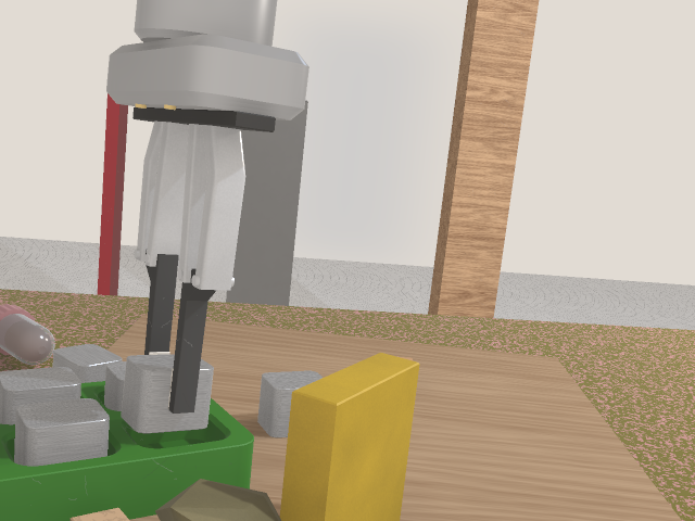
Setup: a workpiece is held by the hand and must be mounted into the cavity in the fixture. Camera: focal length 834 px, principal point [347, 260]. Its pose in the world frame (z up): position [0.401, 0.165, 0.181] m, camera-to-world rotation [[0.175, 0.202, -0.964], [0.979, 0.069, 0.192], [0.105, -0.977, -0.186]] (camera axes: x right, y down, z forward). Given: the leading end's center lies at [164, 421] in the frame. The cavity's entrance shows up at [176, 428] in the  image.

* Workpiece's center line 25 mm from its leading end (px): [169, 368]
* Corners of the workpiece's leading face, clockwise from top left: [117, 414], [187, 410], [211, 428], [138, 434]
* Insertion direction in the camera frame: [-0.11, 0.98, 0.19]
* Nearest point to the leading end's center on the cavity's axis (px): [176, 420]
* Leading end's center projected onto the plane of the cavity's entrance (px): [163, 429]
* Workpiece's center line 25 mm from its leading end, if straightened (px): [167, 369]
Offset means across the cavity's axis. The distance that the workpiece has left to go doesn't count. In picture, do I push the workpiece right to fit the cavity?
Yes
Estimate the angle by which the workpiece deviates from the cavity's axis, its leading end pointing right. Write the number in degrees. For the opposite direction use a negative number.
-2
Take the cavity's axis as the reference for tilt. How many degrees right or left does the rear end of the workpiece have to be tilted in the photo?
2° left.
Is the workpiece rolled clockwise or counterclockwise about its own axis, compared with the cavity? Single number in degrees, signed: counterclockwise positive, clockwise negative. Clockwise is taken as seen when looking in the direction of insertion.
1
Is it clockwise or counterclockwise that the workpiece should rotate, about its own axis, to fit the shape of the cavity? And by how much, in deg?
Clockwise, 1°
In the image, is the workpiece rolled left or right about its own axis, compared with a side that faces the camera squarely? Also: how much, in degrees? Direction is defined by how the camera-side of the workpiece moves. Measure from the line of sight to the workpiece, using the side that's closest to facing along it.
Right, 23°
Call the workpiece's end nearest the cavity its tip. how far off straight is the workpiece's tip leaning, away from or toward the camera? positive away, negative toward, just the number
-4°
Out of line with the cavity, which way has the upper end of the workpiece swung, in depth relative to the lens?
Away from the lens
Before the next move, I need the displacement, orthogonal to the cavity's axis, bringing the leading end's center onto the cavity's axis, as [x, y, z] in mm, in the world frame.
[-2.1, 5.4, 0.0]
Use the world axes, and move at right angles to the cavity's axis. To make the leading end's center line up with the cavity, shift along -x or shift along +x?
-x
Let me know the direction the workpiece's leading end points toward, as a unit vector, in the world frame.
[0.07, -0.03, -1.00]
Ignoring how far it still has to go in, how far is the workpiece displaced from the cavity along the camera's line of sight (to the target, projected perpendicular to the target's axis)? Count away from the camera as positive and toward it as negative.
-2.1 mm
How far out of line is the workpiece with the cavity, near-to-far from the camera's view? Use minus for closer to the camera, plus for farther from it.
-2.1 mm
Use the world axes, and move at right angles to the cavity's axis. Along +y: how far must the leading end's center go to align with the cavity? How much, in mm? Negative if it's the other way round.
5.4
